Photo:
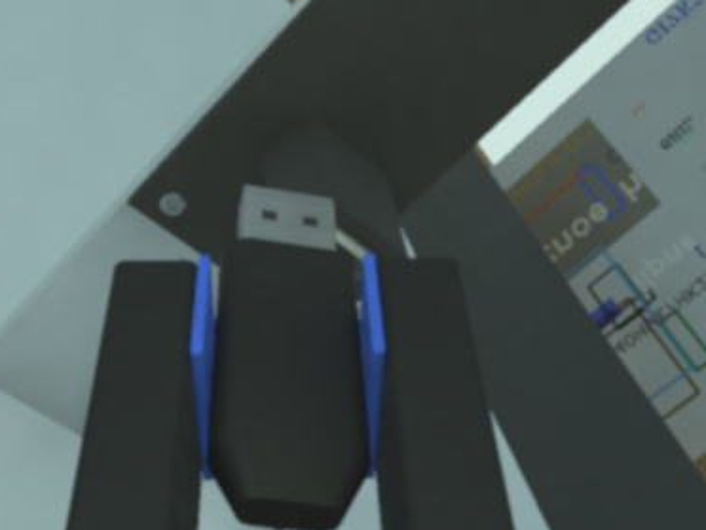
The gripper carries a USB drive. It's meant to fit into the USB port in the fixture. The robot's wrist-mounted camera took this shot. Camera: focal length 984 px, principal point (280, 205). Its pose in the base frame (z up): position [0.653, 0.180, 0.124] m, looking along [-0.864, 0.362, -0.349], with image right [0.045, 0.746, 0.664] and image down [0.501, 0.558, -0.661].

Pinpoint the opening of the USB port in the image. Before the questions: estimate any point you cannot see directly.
(340, 247)

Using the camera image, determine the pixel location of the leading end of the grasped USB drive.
(286, 203)

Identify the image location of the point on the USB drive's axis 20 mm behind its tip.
(287, 311)

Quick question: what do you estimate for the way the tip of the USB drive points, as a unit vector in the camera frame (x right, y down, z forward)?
[0.00, -0.63, 0.77]

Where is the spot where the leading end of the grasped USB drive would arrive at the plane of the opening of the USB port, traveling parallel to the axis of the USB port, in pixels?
(284, 184)

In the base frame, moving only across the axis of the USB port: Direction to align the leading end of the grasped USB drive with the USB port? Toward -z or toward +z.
-z

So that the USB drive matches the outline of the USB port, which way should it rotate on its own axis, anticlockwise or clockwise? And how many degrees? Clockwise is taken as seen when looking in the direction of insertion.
30 degrees clockwise

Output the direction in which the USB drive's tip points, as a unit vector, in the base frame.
[-0.99, -0.08, 0.15]

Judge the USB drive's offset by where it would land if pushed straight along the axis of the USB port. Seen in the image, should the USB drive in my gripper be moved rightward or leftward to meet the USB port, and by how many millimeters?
Rightward, 6.5 mm

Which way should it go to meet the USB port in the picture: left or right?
Right

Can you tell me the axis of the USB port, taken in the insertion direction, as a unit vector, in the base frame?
[-1.00, 0.00, 0.00]

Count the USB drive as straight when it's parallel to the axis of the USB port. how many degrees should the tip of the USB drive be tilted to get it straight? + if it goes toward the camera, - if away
-9°

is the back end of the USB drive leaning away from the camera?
yes

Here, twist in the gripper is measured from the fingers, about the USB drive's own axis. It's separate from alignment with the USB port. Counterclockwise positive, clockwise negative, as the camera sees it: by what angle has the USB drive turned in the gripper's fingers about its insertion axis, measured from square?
-12°

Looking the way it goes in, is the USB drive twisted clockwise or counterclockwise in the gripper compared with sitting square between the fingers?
It's twisted clockwise in the gripper.

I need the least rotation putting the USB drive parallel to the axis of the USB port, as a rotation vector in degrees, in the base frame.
[0, -9, -4]

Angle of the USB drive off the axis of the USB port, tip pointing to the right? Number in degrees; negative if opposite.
4

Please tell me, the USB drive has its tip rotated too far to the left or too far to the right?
Too far to the right.

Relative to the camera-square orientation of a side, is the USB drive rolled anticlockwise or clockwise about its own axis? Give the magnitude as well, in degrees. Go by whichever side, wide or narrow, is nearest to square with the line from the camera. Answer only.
12 degrees clockwise

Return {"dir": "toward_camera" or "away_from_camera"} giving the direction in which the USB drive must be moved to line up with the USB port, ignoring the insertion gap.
{"dir": "away_from_camera"}

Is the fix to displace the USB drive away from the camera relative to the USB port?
Yes
